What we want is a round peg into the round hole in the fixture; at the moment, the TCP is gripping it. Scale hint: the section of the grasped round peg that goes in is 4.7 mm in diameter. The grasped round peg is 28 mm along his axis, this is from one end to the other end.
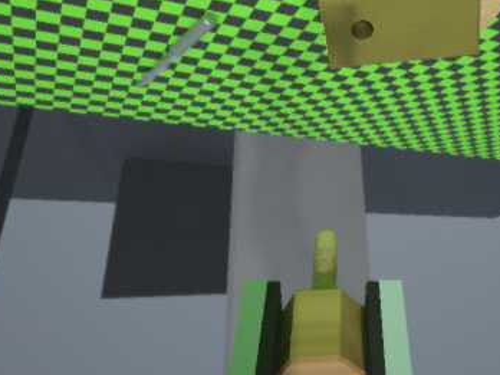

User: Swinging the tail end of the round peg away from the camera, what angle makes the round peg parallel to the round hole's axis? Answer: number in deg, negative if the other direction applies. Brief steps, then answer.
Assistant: Tip at [326, 230]
20 mm back along its center line: [322, 327]
If it were straight, that would be at [323, 327]
The difference has a component of 0.3 px away from the camera
At about 3.0 px/mm, that's 0.3 / 3.0 = 0.1 mm
Its tail end leans asin(0.1 / 20) = 0° that way
So: 0
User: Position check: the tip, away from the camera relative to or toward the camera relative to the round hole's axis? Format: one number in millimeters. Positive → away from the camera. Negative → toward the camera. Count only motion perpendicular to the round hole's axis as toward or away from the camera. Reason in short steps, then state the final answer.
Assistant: Tip at [326, 230], round hole at [362, 30]
Gap along the axis ≈ 57.1 mm
Pushed straight in, it lands at [330, 71]
Its miss has a component of 40.9 px away from the camera
Scale that way ≈ 2.77 px/mm
Offset = 40.9 / 2.77 = 14.8 mm
So: 14.8
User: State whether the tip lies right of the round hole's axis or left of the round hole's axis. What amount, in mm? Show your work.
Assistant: Tip at [326, 230], round hole at [362, 30]
Gap along the axis ≈ 57.1 mm
Pushed straight in, it lands at [330, 71]
Its miss has a component of 32.2 px left
Scale that way ≈ 3.33 px/mm
Offset = 32.2 / 3.33 = 9.7 mm
So: left, 9.7 mm
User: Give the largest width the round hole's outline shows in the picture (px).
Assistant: 22 px
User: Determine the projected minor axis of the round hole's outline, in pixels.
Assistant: 19 px
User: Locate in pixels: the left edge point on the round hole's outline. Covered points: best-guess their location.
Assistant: [351, 30]
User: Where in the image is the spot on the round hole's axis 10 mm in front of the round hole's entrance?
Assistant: [363, 48]
